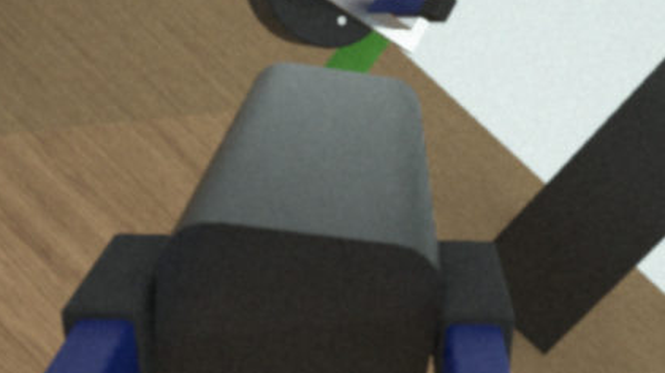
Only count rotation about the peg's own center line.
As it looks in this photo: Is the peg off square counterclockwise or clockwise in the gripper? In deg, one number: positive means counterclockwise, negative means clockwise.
-7
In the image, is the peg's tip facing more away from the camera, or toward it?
Away
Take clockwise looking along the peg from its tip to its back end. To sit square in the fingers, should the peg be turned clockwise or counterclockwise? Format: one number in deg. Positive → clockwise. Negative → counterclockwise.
7
